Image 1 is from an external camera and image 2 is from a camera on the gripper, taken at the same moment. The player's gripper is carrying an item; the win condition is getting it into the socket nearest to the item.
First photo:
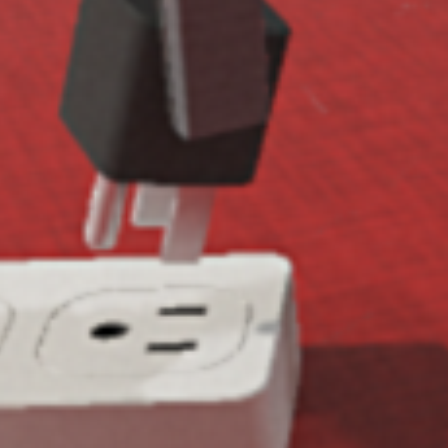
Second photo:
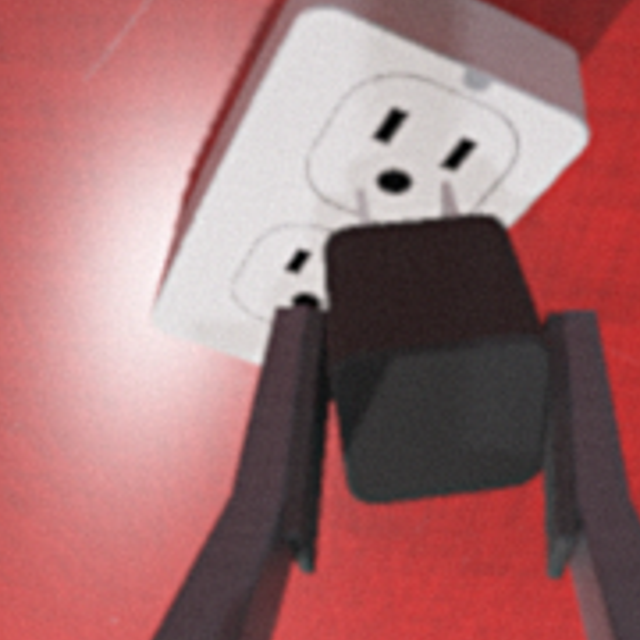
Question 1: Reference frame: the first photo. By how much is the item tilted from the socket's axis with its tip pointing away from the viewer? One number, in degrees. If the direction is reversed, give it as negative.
5

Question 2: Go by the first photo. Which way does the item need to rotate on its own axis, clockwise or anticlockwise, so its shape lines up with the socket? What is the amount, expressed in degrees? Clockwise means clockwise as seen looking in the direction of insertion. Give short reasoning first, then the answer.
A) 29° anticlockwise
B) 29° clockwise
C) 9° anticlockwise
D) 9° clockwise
Across its tip, its midline runs from (85, 243) to (182, 243)
Matched to the socket, that would run from (83, 230) to (185, 256)
So it's rolled about 29° anticlockwise
Answer: B

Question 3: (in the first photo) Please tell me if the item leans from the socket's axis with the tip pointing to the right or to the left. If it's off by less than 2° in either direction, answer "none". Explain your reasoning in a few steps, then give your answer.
Tip at (134, 243)
20 mm back along its center line: (159, 131)
If it were straight, that would be at (119, 126)
The difference has a component of 38.8 px to the right
At about 6.57 px/mm, that's 38.8 / 6.57 = 5.9 mm
Its rear end leans asin(5.9 / 20) = 17° that way, so its tip points to the left
Answer: Left
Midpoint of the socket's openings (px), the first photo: (145, 329)
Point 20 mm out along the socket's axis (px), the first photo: (131, 217)
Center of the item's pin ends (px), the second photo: (405, 229)
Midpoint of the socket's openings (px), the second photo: (410, 160)
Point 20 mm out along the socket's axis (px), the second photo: (404, 251)
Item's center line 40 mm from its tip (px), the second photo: (441, 410)
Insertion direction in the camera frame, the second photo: [0.00, -0.80, 0.60]
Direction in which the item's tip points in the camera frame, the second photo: [-0.16, -0.61, 0.78]
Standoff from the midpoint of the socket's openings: 15.4 mm
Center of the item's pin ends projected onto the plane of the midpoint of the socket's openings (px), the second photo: (409, 160)
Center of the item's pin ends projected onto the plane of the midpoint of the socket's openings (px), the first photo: (145, 329)

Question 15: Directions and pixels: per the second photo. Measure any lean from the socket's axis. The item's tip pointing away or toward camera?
away

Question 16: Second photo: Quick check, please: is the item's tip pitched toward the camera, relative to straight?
No
